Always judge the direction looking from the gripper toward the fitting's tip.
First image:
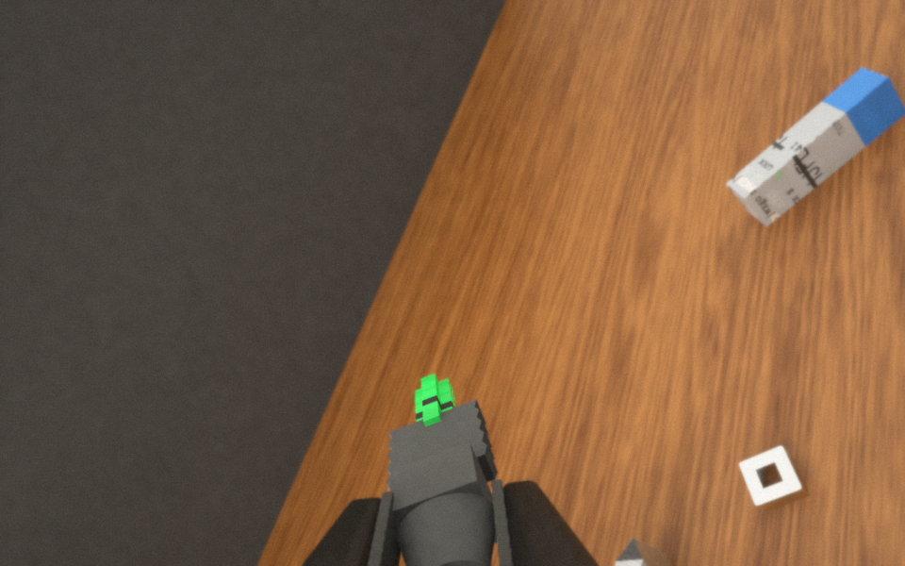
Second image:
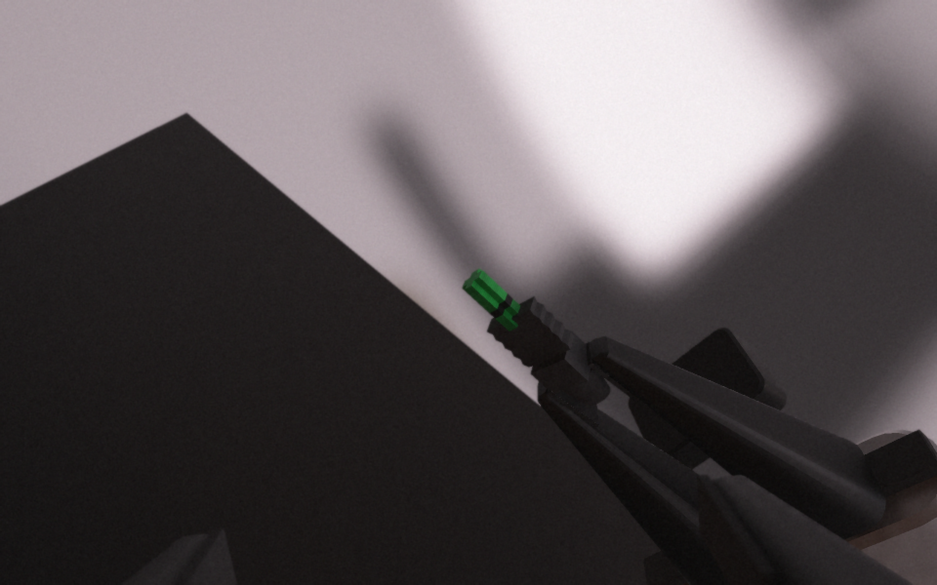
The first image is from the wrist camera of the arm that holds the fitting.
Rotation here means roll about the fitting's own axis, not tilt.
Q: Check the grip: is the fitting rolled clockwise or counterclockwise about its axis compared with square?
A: counterclockwise
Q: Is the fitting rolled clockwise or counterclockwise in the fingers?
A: counterclockwise
